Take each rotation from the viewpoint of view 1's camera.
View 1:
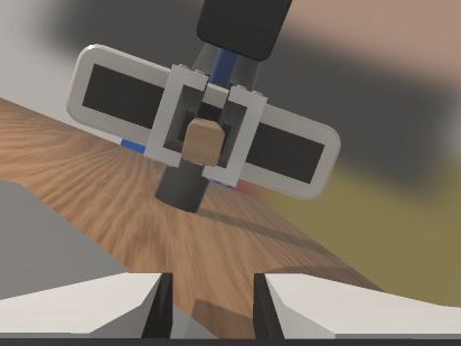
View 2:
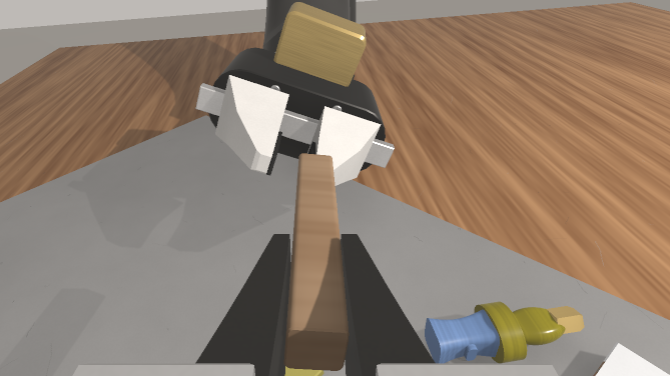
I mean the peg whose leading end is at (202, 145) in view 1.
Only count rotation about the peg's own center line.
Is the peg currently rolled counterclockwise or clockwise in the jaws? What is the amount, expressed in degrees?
Counterclockwise, 5 degrees
